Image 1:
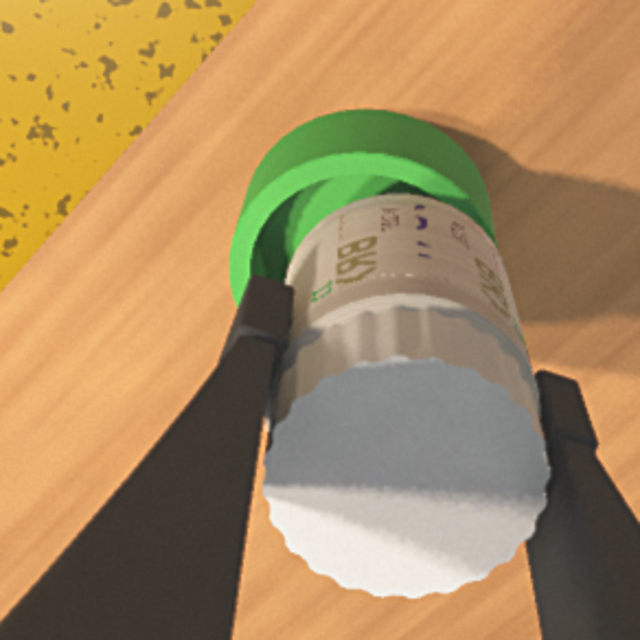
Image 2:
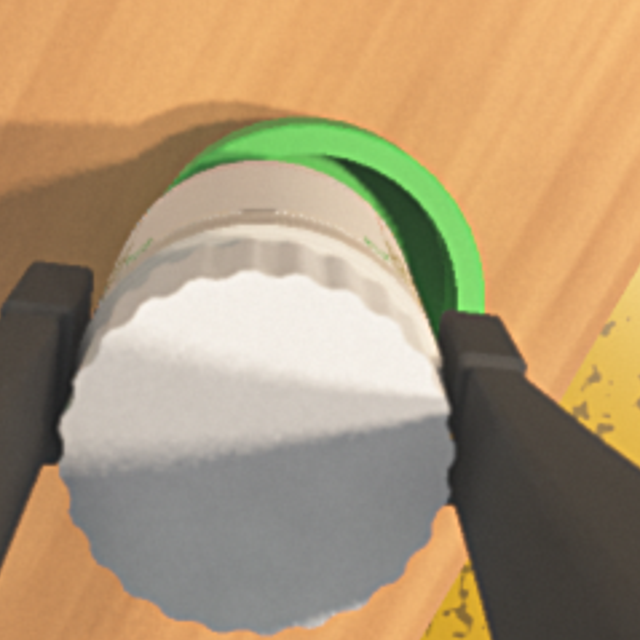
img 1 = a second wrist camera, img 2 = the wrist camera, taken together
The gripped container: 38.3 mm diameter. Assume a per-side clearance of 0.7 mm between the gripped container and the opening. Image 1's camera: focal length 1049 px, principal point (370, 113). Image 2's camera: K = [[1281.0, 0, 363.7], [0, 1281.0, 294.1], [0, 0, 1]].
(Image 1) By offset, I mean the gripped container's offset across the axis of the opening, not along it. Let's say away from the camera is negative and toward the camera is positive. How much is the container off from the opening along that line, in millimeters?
-1.8 mm

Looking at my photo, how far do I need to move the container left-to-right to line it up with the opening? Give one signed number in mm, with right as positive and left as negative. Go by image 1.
-5.8 mm

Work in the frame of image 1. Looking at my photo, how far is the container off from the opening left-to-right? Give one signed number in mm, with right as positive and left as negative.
+5.8 mm

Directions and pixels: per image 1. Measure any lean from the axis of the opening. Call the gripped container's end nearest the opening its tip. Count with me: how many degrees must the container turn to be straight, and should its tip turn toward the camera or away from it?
5 degrees, toward the camera.

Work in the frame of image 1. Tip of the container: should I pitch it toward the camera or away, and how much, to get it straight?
Toward, 5°

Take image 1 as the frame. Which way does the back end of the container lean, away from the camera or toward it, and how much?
Toward the camera, 5 degrees.

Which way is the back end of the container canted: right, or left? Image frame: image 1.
It's canted right.

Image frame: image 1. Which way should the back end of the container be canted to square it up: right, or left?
It should be canted left.
